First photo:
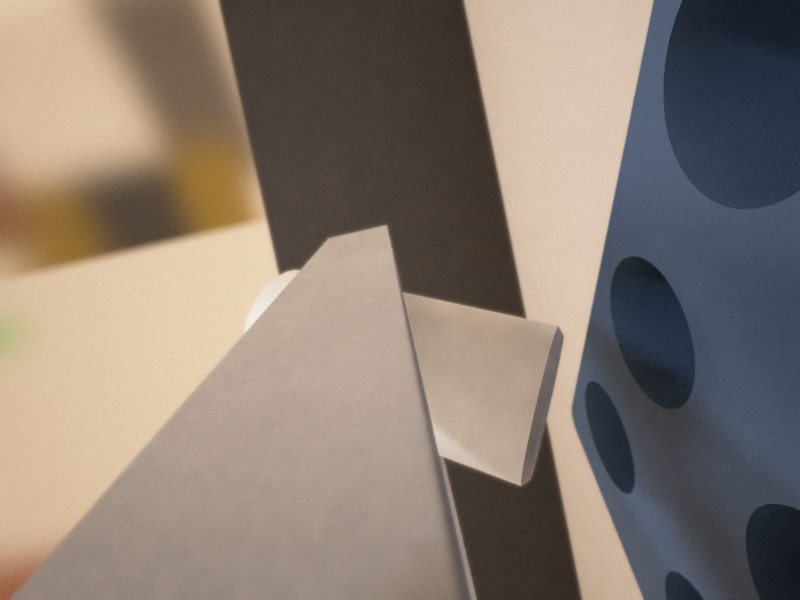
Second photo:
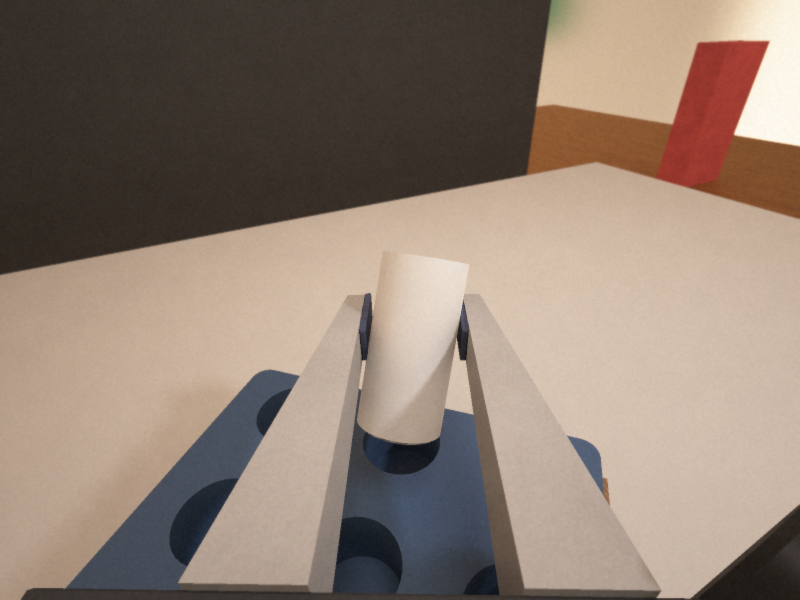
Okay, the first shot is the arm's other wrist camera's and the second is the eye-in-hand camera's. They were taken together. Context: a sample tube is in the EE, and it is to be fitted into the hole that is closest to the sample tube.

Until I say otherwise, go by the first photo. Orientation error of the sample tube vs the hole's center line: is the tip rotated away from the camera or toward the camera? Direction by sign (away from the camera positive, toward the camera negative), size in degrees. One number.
-15
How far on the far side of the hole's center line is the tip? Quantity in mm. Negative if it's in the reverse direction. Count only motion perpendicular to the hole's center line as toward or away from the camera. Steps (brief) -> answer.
The first photo: tip at [547, 405], hole at [645, 331]
The second photo: tip at [398, 427], hole at [401, 440]
Let g be the gap along the axis, d the offset away from the first photo's camera, and s the offset downward in the first photo
s ≈ 8.9 mm
In the first photo it looks 15.7 mm out along the axis: 0.91 g + 0.4 d - 0.02 s = 15.7
In the second photo it looks -0.8 mm across the axis (right is positive): -0.65 d - 0.76 s = -0.8
Solving: g = 21.5 mm, d = -9.2 mm
=> -9.2
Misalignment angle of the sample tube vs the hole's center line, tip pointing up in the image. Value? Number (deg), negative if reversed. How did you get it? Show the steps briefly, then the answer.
Tip at [547, 405]
20 mm back along its center line: [429, 371]
If it were straight, that would be at [421, 428]
The difference has a component of 54.5 px up in the image
At about 6.16 px/mm, that's 54.5 / 6.16 = 8.8 mm
Its back end leans asin(8.8 / 20) = 26° that way, so its tip points down in the image
=> -26
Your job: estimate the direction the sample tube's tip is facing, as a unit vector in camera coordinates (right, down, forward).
[0.89, 0.20, -0.40]
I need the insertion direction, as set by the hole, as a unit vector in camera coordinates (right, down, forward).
[0.98, -0.20, -0.09]
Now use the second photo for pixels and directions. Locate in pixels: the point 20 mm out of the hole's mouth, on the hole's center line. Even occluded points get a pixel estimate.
[400, 399]
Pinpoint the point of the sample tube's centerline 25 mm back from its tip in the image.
[411, 346]
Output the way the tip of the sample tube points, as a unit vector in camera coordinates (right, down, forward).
[-0.15, 0.98, 0.08]
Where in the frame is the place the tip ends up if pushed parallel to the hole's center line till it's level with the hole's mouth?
[399, 472]
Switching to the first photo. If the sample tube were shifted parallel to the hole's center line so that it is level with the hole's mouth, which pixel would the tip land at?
[690, 380]
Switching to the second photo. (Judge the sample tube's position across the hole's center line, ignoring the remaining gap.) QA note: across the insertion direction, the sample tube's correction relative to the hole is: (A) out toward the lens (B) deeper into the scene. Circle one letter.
B
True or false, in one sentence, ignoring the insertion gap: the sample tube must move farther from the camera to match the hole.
True, it must move farther from the camera.
